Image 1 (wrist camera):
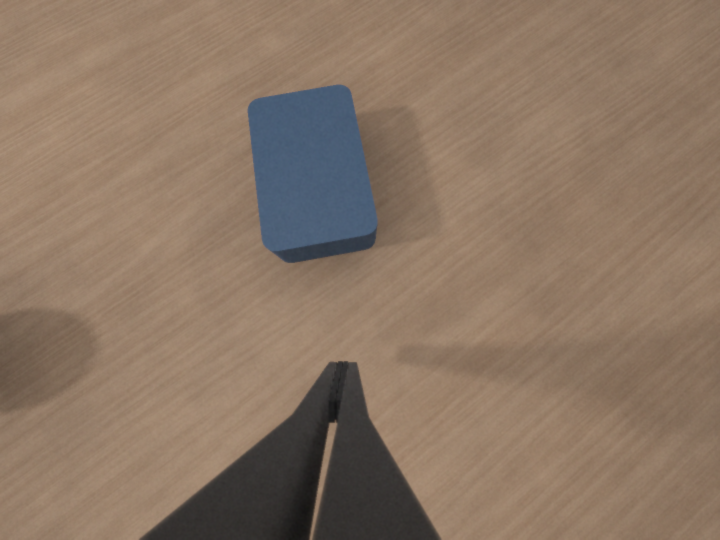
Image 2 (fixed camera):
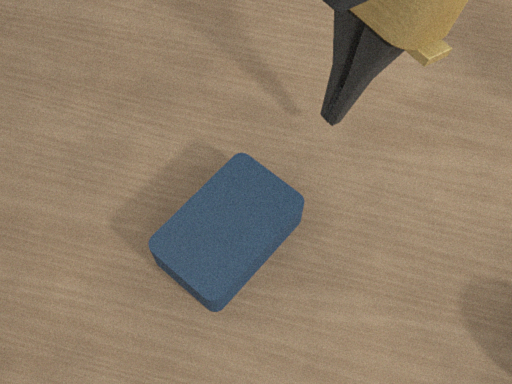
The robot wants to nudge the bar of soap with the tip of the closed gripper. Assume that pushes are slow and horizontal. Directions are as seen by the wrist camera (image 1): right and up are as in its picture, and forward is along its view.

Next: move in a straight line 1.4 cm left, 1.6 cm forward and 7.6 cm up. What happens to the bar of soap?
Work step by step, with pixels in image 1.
The push goes from [343, 369] to [318, 209].
In image 1, it goes mostly up.
The center of mass is at [314, 176]. Projected to the push's height, it's at [310, 167].
The push's line passes through the center of mass.
Pushing up, through the center of mass, slides it with almost no turn.
Answer: It slides along with almost no turn.

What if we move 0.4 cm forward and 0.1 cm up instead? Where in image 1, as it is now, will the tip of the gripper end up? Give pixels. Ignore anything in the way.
[343, 364]

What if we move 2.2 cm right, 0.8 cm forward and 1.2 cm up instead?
[389, 337]

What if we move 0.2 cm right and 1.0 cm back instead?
[346, 379]

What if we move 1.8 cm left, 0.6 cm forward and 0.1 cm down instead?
[306, 367]

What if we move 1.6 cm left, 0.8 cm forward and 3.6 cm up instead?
[310, 288]
